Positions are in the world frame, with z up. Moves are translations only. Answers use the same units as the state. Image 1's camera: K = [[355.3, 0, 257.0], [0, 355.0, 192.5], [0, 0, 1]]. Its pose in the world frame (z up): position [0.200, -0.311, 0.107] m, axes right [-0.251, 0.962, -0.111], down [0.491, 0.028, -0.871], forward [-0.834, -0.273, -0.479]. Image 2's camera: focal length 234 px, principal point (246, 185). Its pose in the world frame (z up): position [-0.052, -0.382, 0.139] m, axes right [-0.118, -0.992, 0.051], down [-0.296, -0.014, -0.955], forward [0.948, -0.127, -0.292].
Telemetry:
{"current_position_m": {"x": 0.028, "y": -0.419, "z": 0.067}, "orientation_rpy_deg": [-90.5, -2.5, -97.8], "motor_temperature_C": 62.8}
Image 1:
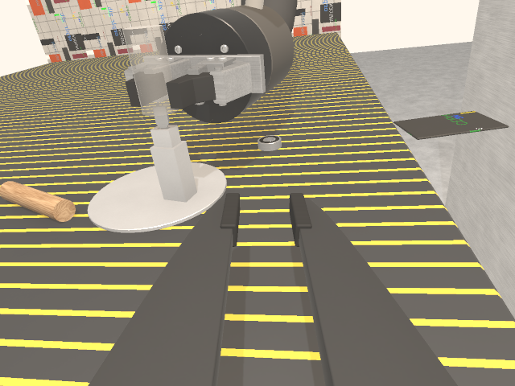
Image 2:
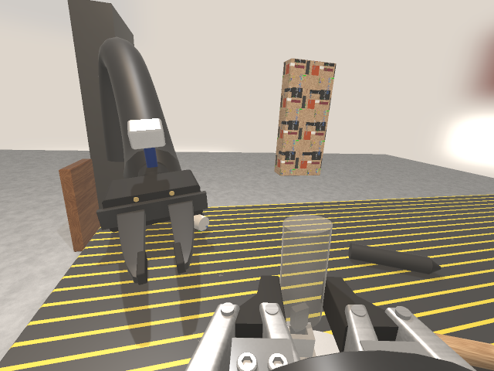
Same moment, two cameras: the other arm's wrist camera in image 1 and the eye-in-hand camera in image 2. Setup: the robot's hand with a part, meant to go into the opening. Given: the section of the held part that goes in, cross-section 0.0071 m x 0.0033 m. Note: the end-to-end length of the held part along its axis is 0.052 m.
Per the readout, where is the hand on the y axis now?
-0.419 m

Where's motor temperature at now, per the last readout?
62.8 C
